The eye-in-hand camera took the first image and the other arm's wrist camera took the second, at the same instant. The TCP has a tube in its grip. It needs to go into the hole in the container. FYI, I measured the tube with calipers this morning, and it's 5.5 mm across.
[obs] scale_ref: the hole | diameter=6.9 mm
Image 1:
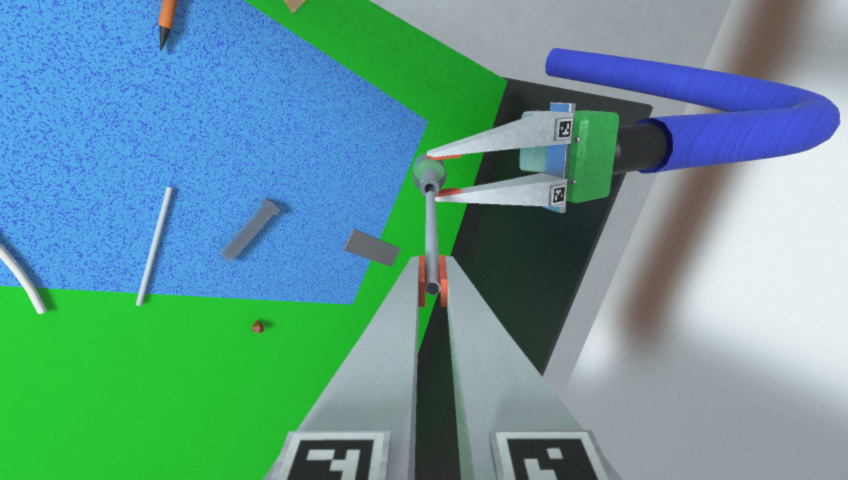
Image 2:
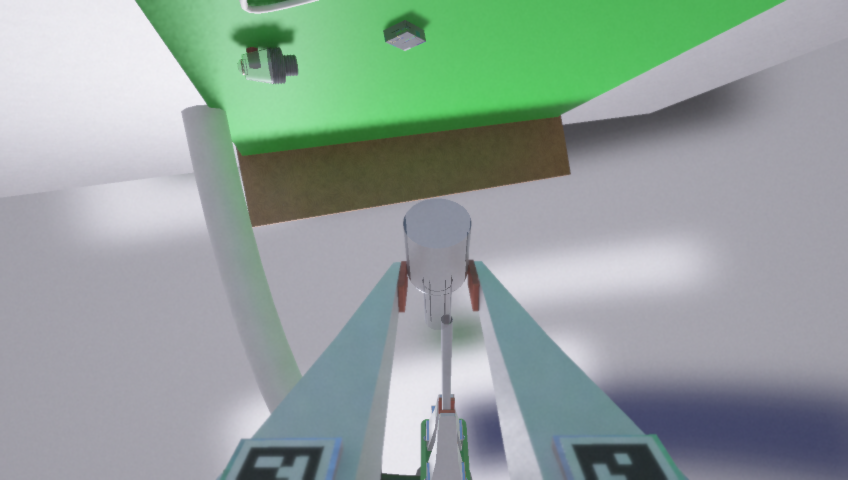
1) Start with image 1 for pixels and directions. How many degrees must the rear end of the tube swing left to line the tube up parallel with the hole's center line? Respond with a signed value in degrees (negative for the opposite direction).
-0.1

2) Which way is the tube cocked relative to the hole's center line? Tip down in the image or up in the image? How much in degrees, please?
up, 0.5°

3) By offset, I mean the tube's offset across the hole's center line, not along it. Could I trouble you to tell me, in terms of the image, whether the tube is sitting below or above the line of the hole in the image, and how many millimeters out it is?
Below, 4.2 mm

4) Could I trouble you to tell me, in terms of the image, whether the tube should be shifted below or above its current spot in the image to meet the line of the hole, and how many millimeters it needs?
Above, 4.2 mm
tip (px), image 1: (430, 195)
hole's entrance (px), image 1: (429, 188)
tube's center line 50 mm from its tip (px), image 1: (431, 220)
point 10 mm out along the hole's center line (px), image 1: (430, 192)
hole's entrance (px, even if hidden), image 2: (437, 318)
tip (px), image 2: (446, 319)
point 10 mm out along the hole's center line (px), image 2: (437, 329)
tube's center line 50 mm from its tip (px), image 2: (446, 366)
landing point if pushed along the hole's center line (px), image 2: (446, 319)
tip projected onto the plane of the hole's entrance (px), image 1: (430, 195)

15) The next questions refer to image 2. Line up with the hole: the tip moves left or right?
left

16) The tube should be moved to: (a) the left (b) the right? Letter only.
a
